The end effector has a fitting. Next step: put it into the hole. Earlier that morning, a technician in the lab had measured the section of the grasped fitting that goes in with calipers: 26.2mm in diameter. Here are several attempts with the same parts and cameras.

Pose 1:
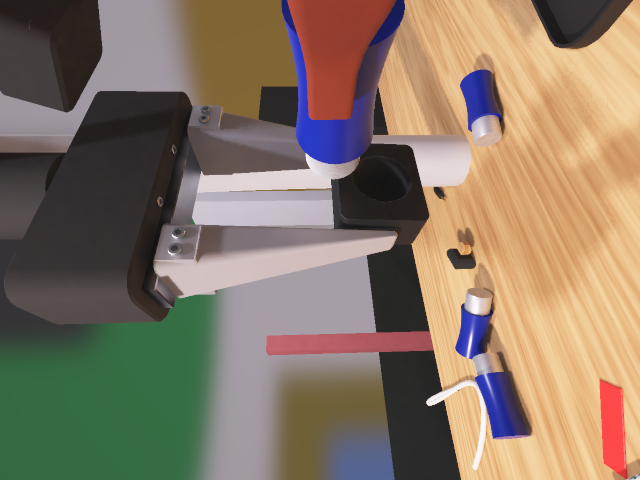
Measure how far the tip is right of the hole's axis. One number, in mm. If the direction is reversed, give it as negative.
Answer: -26.7
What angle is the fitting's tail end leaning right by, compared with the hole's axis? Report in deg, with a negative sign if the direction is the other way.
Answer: -1
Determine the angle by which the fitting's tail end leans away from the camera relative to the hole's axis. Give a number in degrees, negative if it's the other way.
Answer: -14
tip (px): [332, 156]
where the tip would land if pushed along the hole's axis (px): [330, 172]
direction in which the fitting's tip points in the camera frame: [0.00, 0.31, 0.95]

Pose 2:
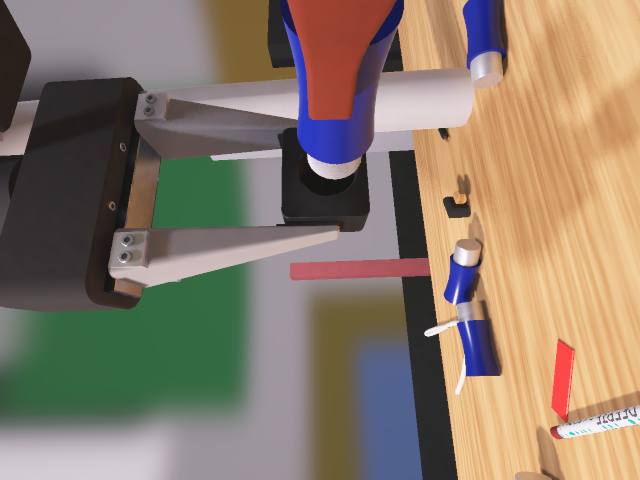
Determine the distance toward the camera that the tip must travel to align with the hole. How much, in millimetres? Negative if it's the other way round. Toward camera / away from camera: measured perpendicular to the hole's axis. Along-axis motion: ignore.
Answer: 1.1
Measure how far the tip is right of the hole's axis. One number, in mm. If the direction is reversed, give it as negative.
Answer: 3.2
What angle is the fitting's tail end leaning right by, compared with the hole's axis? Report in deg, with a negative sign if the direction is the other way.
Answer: -1
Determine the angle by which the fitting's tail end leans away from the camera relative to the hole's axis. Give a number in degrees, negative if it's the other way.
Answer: 0
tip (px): [334, 156]
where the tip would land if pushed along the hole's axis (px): [333, 166]
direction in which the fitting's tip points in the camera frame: [0.01, 0.31, 0.95]

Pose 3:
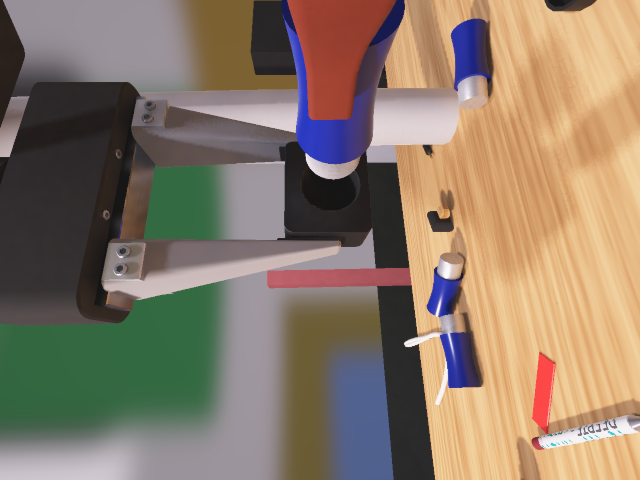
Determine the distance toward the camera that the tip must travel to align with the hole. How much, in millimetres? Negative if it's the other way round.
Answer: 7.6
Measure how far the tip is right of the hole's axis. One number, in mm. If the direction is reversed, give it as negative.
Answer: -1.5
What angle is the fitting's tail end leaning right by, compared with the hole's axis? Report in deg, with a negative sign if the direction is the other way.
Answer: -4
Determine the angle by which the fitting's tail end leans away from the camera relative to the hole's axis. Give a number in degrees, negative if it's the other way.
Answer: -2
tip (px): [332, 156]
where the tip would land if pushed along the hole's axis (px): [329, 170]
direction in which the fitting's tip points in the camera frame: [0.00, 0.31, 0.95]

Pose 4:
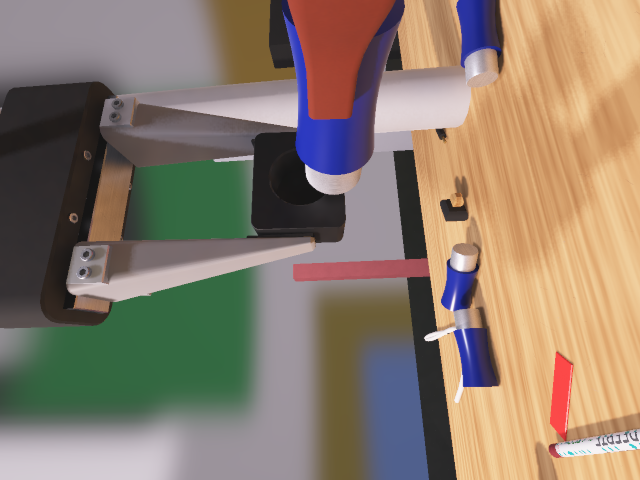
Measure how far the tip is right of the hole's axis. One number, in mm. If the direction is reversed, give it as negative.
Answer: 15.4
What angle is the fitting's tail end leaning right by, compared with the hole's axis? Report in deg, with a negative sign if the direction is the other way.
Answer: 1
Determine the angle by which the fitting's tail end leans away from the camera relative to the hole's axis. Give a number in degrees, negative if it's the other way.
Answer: 7
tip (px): [333, 172]
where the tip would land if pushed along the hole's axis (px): [333, 174]
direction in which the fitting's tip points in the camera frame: [0.00, 0.43, 0.90]
